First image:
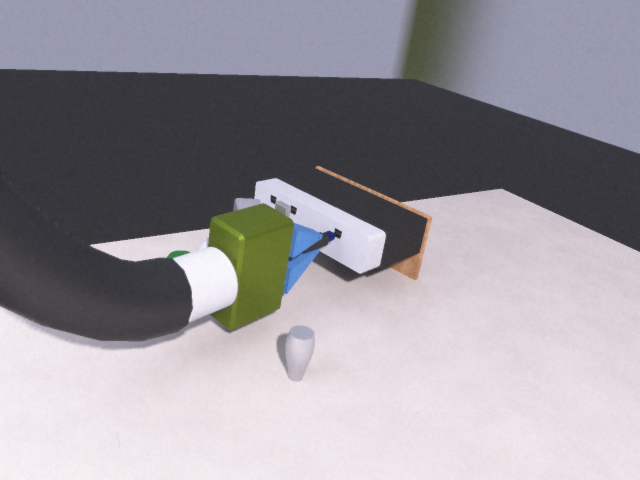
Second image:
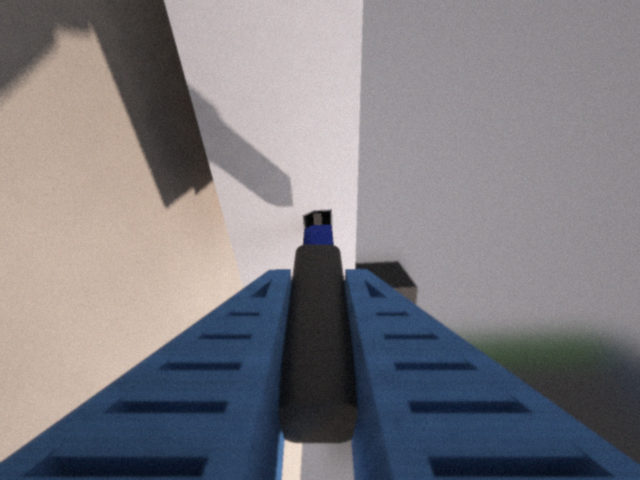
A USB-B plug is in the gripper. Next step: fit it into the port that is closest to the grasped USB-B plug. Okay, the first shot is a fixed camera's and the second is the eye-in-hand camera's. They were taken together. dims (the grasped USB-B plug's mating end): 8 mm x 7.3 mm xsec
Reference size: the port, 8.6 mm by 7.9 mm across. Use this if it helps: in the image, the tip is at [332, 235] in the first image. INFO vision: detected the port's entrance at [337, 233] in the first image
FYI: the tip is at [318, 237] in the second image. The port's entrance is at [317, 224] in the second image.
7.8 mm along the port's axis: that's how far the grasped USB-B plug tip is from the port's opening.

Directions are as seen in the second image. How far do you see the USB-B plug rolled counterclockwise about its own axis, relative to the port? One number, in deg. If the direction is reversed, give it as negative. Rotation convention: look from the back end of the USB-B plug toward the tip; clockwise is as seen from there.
-3
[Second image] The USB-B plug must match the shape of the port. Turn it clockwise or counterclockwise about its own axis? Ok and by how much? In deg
Counterclockwise, 3°
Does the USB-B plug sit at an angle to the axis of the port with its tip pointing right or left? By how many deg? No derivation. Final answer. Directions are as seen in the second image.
Right, 1°
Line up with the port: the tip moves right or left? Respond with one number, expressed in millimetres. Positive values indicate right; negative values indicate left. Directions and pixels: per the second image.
0.0
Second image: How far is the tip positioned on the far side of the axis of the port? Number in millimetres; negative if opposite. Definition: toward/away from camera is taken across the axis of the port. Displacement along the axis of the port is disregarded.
-0.1
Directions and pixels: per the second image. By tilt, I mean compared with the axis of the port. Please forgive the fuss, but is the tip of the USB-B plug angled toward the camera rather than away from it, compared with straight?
Yes
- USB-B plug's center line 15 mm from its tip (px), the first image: [321, 239]
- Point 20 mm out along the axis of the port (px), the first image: [323, 238]
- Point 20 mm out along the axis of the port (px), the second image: [318, 264]
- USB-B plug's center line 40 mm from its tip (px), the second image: [318, 396]
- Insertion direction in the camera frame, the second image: [-0.01, -0.52, 0.86]
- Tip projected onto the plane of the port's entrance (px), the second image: [317, 224]
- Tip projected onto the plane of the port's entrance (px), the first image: [337, 233]
